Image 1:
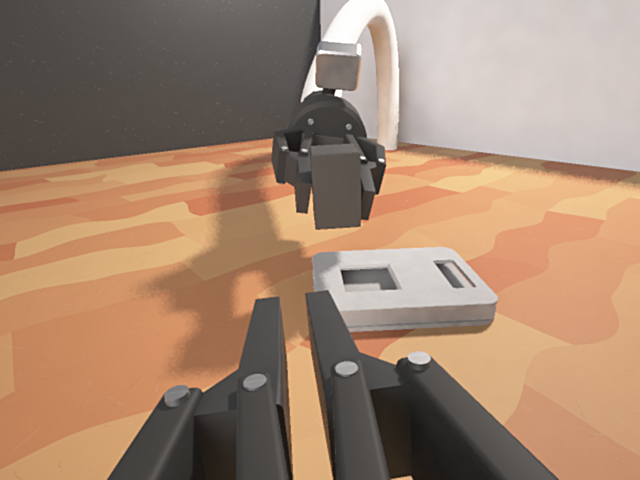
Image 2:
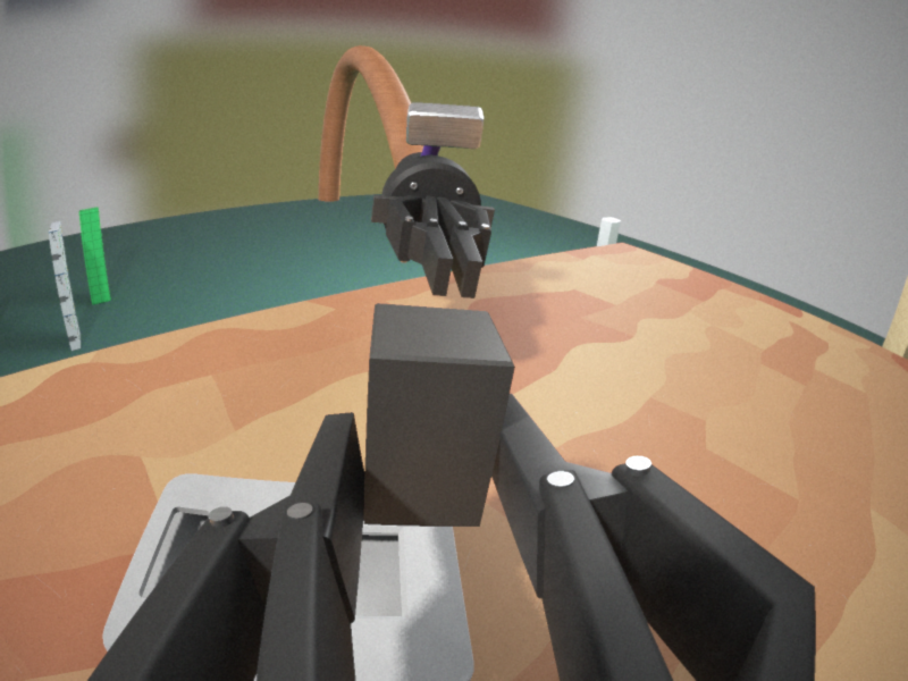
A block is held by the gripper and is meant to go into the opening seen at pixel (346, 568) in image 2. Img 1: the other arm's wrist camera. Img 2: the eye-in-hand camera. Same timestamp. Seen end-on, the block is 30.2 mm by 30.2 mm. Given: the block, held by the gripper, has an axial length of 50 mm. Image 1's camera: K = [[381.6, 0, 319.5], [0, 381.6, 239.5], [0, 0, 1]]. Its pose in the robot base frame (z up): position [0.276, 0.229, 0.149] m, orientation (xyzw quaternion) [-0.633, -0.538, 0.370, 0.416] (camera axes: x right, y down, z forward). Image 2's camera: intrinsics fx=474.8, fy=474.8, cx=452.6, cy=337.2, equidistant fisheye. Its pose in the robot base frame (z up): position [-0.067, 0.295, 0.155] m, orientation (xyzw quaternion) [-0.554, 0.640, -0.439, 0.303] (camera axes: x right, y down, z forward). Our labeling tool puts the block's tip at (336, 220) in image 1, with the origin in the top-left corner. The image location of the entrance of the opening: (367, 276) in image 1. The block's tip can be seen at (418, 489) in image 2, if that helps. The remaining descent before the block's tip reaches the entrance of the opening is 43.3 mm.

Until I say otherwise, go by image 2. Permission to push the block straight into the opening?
No. Move the block 22.7 mm left and 3.3 mm farther from the camera. Then guide it straight in.
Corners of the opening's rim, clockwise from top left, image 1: (339, 266), (387, 264), (399, 288), (345, 290)
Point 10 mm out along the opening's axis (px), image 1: (368, 264)
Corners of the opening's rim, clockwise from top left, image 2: (299, 526), (398, 530), (402, 614), (287, 609)
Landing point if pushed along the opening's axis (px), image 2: (412, 576)
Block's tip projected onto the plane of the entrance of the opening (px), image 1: (336, 276)
